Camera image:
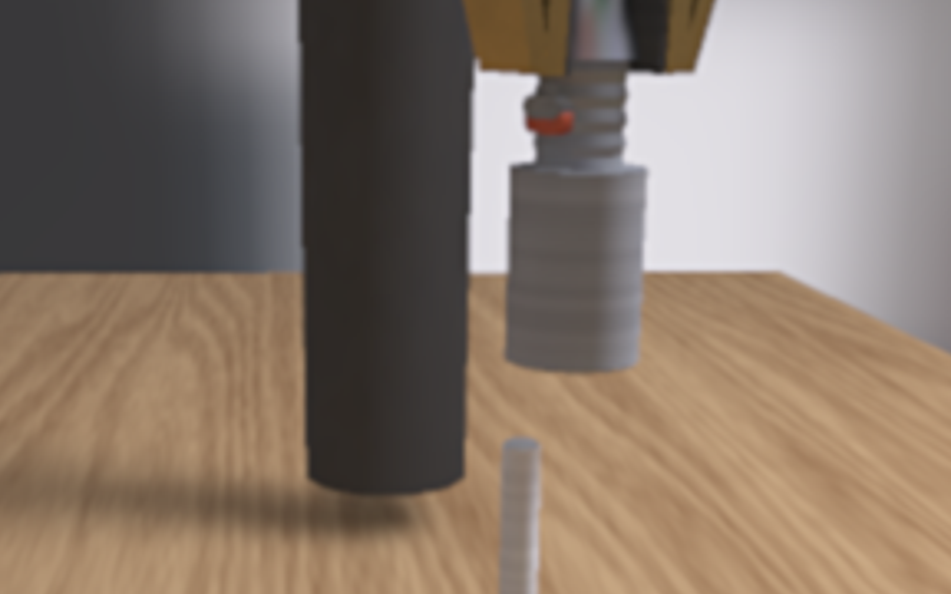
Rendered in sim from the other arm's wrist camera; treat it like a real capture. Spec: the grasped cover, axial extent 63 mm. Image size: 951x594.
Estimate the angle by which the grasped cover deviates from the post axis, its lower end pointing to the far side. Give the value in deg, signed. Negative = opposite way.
+1
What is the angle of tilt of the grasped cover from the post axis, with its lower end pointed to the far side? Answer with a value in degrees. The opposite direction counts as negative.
+1
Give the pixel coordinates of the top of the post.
(521, 440)
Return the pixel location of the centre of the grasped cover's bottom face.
(570, 360)
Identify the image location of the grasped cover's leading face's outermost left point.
(504, 359)
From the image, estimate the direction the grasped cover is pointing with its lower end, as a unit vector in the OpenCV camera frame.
[-0.01, 0.94, 0.35]
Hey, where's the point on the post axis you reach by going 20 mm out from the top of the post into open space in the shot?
(524, 282)
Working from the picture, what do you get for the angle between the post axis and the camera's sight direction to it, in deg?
77
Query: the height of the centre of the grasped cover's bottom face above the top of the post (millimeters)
10
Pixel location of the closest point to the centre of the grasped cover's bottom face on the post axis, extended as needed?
(523, 360)
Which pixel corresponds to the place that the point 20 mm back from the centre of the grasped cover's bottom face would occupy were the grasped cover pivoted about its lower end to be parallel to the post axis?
(576, 196)
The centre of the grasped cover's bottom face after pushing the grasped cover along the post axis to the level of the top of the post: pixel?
(568, 441)
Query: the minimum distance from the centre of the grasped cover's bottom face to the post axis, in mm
6
